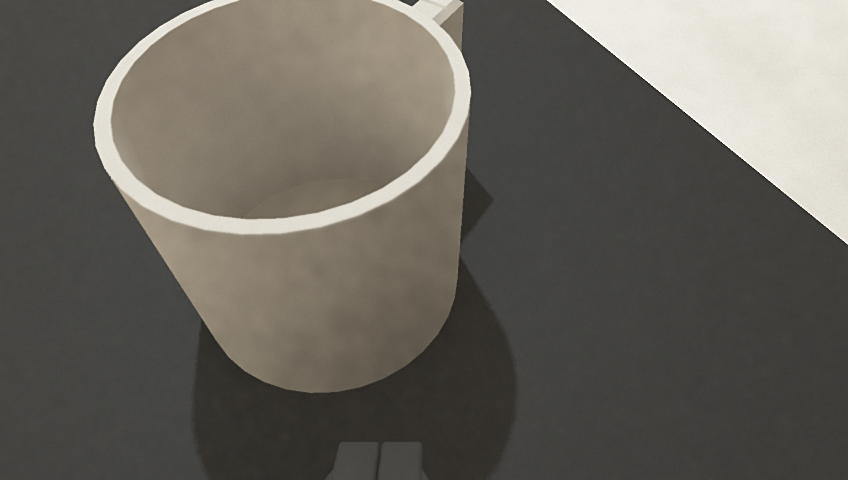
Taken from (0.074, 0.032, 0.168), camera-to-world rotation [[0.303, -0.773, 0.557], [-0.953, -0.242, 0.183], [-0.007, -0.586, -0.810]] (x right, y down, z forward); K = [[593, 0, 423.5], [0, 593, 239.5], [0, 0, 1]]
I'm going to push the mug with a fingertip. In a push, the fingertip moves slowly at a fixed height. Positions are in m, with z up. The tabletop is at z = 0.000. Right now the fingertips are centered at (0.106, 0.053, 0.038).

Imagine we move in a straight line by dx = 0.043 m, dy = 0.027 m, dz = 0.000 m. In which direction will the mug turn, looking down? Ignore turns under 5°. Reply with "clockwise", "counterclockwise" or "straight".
straight

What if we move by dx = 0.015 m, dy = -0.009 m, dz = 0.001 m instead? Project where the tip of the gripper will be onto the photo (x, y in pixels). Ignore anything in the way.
(442, 402)

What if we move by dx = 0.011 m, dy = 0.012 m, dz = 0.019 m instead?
(338, 356)

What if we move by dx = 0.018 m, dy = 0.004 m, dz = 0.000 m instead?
(392, 376)

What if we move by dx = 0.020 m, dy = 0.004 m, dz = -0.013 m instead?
(397, 387)

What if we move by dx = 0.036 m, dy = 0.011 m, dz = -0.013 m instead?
(392, 324)
